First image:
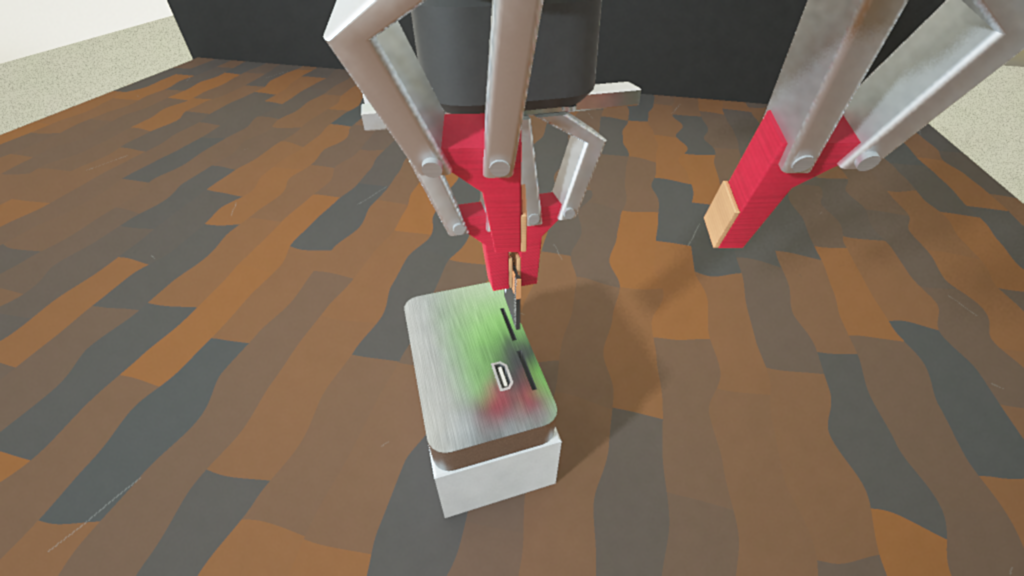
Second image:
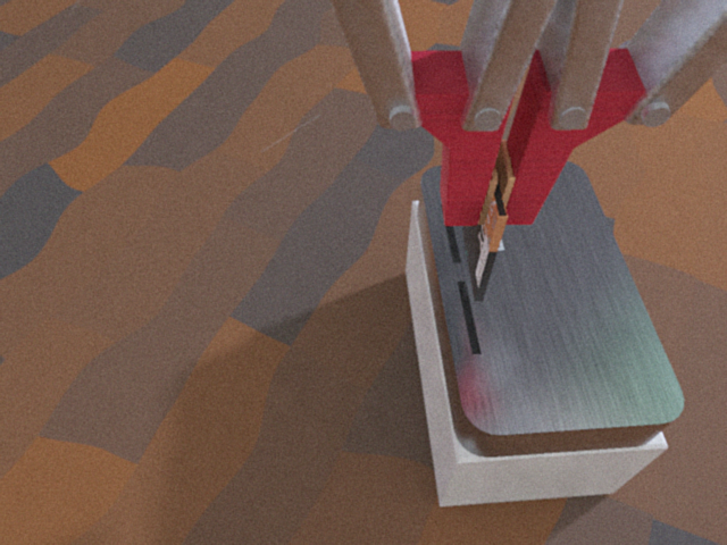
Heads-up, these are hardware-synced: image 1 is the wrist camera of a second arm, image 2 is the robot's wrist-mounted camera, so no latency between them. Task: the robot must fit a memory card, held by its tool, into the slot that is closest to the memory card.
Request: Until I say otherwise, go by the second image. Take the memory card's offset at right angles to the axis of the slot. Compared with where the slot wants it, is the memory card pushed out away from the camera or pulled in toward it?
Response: Pushed out
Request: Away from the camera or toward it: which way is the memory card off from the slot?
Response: away
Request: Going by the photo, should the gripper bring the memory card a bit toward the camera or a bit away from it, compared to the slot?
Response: A bit toward the camera, 6.3 mm.
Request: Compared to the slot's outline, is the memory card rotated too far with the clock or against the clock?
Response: with
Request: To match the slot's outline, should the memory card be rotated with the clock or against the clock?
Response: against
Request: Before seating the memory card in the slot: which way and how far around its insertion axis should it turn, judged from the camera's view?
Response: counterclockwise 2.5°
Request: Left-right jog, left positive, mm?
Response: -2.7 mm
